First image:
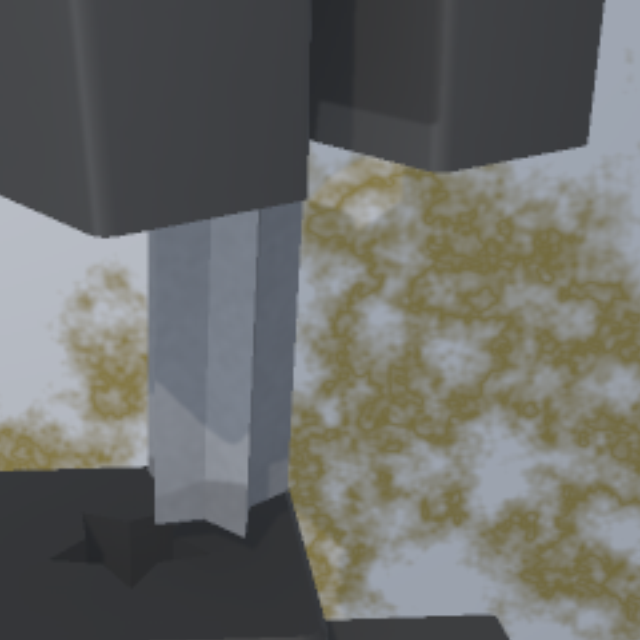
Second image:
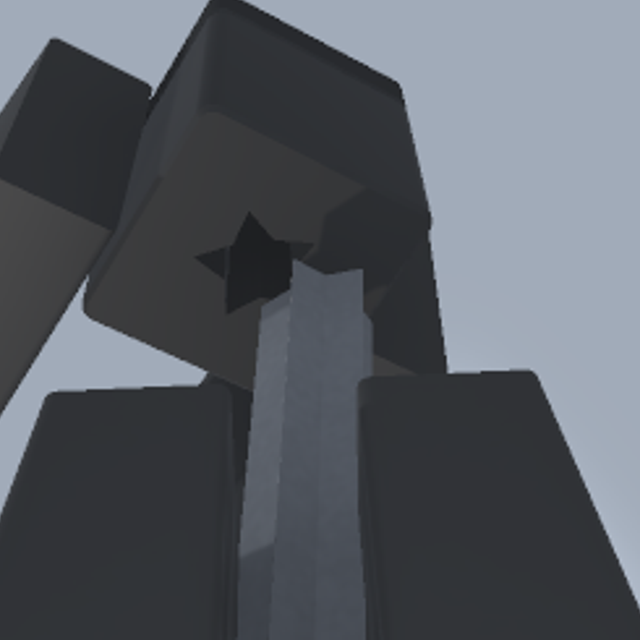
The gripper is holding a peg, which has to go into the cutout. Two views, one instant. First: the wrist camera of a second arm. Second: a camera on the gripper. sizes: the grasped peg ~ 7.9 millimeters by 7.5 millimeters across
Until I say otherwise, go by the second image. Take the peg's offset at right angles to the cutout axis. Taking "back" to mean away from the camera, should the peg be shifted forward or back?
forward
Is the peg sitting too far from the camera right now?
Yes
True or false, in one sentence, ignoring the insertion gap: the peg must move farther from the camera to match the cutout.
False, it must not move farther from the camera.
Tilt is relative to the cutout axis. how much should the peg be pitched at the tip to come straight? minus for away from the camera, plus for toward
-8°
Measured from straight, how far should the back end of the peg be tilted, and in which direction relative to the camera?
8°, toward the camera
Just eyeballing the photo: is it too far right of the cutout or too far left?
It's too far right.
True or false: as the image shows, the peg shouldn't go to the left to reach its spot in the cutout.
False
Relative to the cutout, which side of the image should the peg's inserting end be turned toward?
Left
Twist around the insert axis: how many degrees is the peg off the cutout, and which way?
21°, counterclockwise
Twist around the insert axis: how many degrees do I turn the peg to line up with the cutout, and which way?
21°, clockwise
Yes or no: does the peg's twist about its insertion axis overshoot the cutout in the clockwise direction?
No
